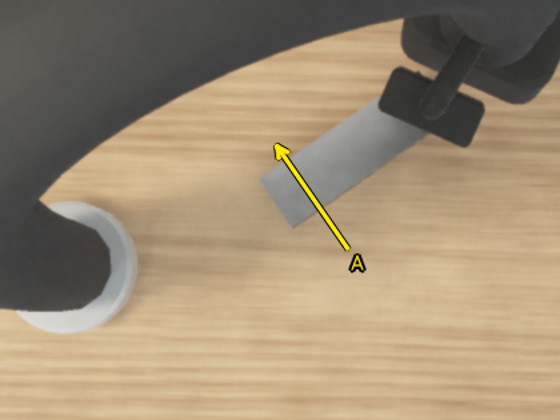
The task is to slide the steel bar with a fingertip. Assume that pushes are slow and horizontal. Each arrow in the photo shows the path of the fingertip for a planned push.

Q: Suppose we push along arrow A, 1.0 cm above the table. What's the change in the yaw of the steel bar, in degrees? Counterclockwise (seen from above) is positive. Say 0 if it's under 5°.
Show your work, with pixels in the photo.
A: The push goes from (347, 248) to (277, 146).
In the photo, it goes mostly up.
The center of mass is at (356, 149).
The push's line passes left of the center of mass.
Pushing up, left of the center of mass, turns it clockwise.
Answer: -41
